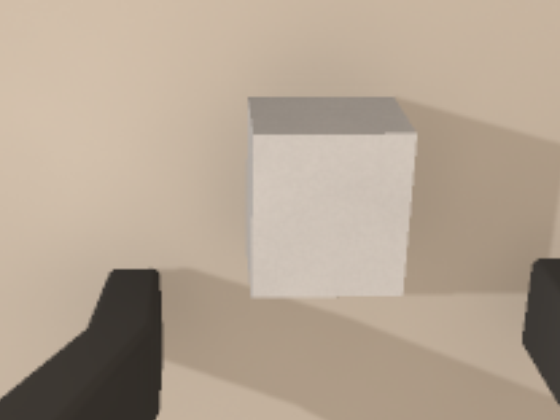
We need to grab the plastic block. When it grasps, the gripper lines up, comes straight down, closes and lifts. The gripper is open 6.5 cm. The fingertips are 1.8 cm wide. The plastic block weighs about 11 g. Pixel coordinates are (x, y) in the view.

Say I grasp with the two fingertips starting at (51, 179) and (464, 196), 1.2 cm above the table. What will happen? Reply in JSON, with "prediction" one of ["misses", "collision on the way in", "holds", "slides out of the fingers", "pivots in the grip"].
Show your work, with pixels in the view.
Way in: clear.
The fingers overlap it by 0.6 cm from their tips.
Width at the pads: 2.3 cm
Once gripped, the pads press on it head-on.
Weight: about 11 g
Center of mass: (324, 194), 0.2 cm horizontally from the middle of where it's gripped
The pads can hold that.
Answer: {"prediction": "holds"}
